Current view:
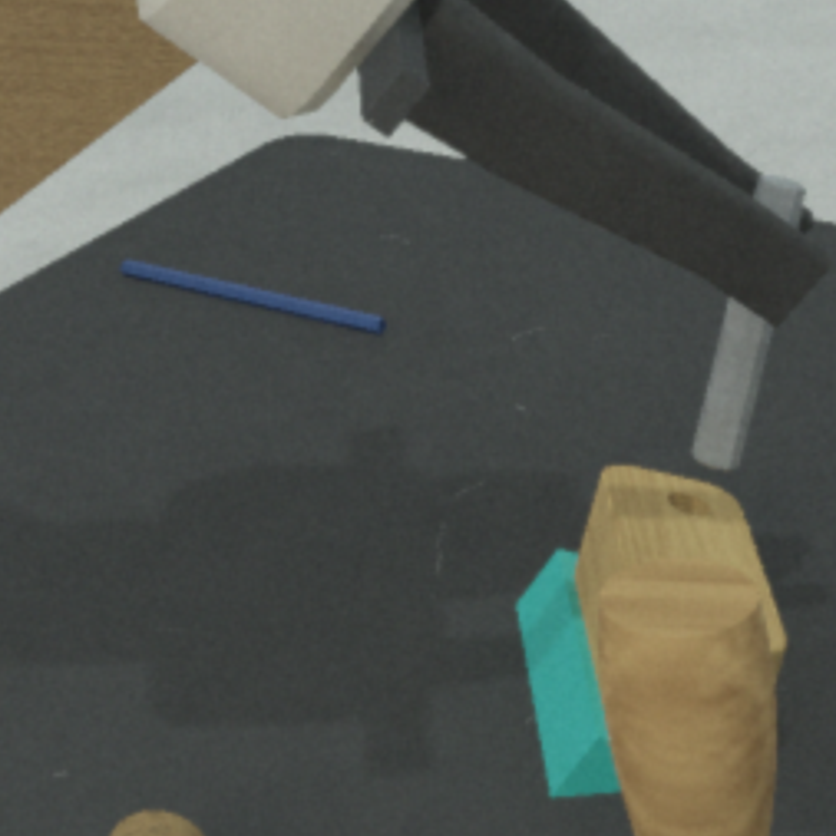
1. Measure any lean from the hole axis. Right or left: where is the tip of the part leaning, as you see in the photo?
right
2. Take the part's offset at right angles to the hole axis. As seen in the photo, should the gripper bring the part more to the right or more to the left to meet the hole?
It should bring it more to the left.
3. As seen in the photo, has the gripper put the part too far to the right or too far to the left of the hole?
It has put it too far to the right.
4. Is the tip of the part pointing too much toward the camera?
Yes
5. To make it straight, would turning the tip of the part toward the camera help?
No
